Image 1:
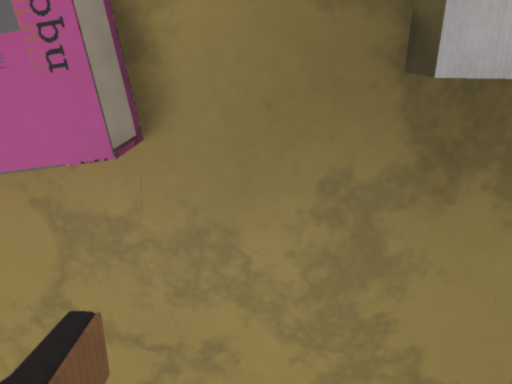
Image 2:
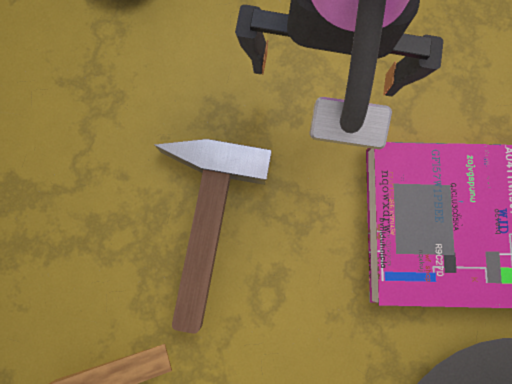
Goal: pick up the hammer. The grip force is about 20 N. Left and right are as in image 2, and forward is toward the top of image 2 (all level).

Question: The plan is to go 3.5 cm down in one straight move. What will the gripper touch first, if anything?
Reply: Nothing
